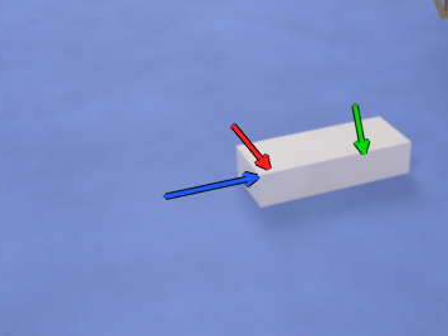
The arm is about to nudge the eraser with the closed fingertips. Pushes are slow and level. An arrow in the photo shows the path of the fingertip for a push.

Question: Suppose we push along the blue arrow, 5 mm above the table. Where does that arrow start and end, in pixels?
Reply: From (166, 196) to (256, 177)

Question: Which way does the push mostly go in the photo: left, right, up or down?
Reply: right

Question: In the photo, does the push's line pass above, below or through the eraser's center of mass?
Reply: Through it

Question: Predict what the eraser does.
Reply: It slides along with almost no turn.
